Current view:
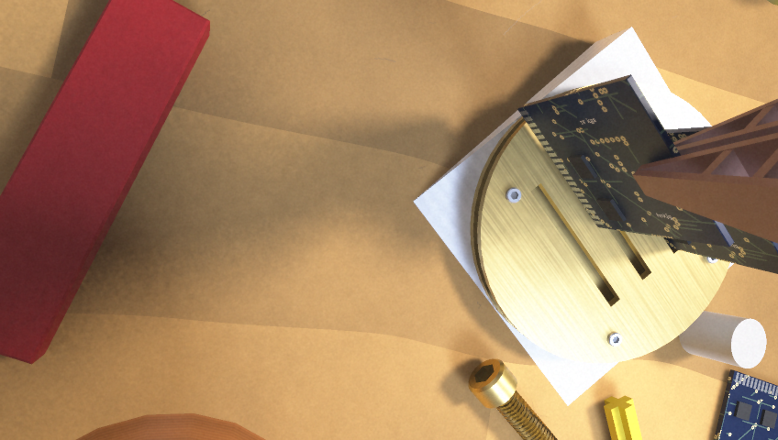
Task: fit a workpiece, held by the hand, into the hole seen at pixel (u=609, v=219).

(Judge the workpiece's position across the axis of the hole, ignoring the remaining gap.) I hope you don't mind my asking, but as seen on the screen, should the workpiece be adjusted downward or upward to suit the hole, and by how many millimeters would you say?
Downward, 13 mm
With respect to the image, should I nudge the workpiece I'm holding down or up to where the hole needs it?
down
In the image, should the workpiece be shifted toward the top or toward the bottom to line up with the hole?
Toward the bottom
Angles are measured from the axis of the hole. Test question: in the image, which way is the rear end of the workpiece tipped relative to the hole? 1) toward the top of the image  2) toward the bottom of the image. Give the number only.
1
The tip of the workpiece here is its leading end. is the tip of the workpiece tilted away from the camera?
no
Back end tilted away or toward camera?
away
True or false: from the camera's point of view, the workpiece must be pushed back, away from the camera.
True
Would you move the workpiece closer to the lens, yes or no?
No
